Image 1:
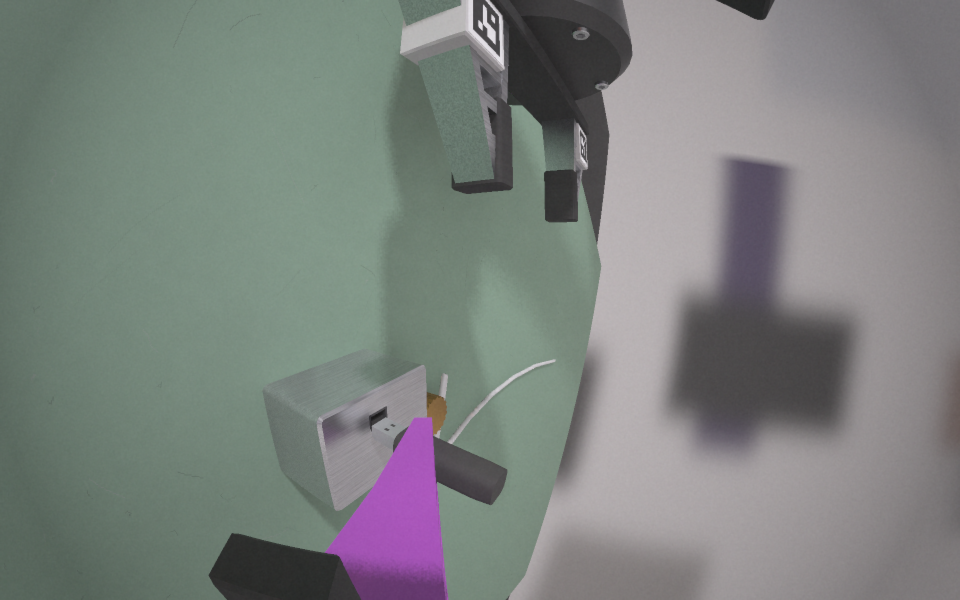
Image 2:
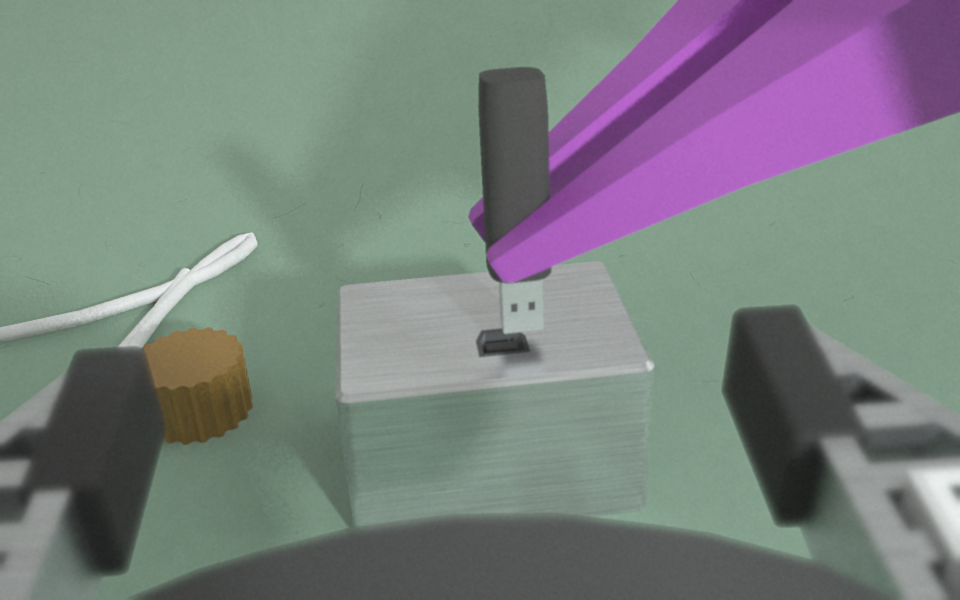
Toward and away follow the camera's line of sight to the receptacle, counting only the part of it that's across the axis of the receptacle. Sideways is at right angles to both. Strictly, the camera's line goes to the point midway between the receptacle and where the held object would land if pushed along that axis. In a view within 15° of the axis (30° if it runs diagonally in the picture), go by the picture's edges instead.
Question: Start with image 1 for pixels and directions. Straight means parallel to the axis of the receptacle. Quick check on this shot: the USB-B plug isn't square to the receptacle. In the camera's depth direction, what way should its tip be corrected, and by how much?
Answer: Away from the camera, 3.9°
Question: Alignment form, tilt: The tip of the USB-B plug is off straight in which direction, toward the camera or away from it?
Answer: The tip is off straight by 3.9° toward the camera.
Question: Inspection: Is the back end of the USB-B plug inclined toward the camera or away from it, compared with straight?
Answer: The back end is inclined 3.9° away from the camera.
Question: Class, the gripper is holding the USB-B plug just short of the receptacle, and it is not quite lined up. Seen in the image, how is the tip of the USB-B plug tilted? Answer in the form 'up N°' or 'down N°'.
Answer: up 4.7°
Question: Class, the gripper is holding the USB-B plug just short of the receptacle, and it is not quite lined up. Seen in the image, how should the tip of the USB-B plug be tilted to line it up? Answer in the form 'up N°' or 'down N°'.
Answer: down 4.7°
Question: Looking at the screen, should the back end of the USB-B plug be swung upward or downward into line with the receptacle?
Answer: upward
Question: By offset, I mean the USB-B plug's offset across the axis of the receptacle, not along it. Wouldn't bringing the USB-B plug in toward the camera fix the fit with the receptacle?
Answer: No
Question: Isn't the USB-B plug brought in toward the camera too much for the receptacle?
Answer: Yes
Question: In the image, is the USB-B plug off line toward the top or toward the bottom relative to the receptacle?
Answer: Toward the bottom
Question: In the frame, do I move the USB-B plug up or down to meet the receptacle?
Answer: up
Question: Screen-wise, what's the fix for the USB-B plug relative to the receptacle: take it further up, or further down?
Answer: Take it further up on the screen.
